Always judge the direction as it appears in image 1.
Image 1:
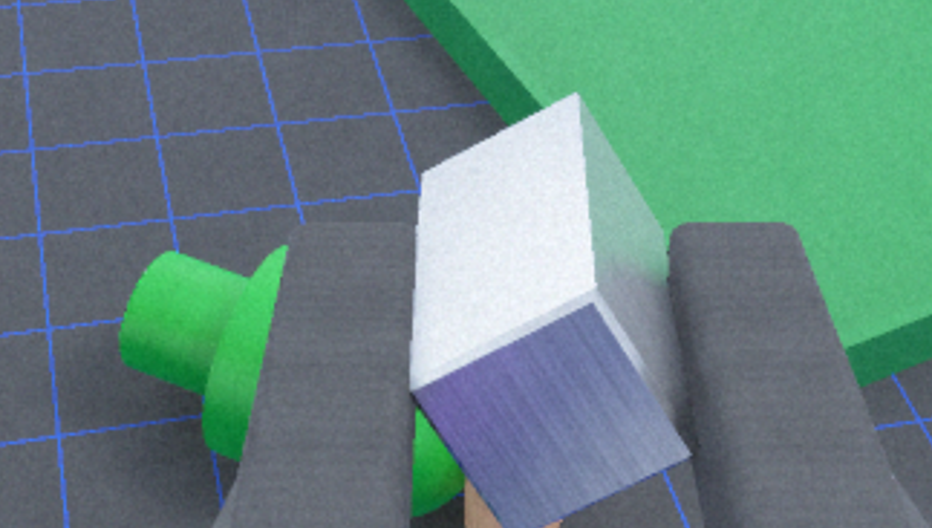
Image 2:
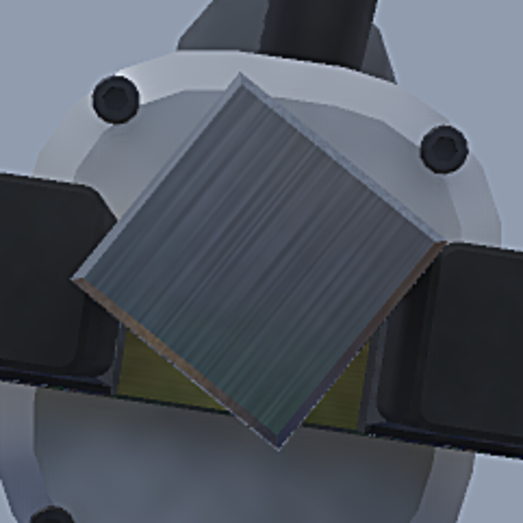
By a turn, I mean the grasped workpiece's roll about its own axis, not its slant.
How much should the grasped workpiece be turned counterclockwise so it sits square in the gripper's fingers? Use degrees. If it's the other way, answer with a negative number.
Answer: -31
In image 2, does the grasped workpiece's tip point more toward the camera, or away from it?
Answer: Toward
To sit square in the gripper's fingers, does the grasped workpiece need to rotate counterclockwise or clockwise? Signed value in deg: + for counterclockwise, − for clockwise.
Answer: -31
